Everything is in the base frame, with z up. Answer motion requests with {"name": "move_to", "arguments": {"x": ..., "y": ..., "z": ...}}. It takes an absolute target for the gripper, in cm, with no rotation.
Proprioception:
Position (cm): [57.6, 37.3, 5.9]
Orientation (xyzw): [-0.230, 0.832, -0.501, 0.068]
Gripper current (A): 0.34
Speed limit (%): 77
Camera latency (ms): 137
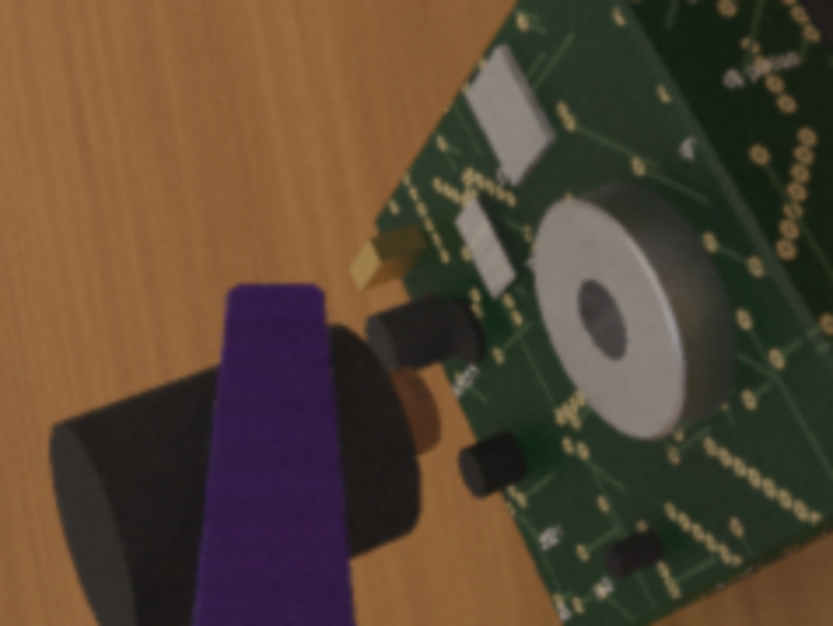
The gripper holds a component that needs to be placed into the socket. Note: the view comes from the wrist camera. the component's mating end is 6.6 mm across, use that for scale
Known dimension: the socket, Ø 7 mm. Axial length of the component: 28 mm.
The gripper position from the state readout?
[57.6, 37.3, 5.9]
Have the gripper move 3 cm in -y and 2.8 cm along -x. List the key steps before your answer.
Now at [57.6, 37.3, 5.9]
Move by [-2.8, -3.0, 0.0]
x: 57.6 - 2.8 = 54.8
y: 37.3 - 3.0 = 34.3
z: 5.9 + 0.0 = 5.9
Answer: {"name": "move_to", "arguments": {"x": 54.8, "y": 34.3, "z": 5.9}}
